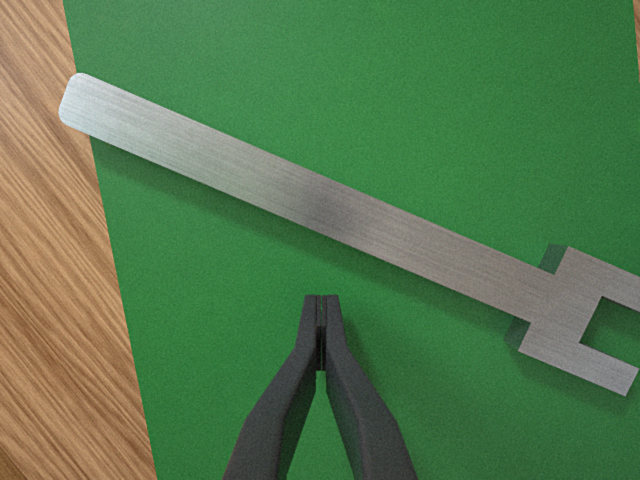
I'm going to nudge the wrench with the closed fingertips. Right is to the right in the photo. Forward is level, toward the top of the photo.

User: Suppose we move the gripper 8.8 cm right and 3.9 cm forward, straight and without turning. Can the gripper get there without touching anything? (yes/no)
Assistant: no

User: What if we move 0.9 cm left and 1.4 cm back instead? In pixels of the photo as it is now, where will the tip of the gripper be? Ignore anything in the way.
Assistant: (297, 352)
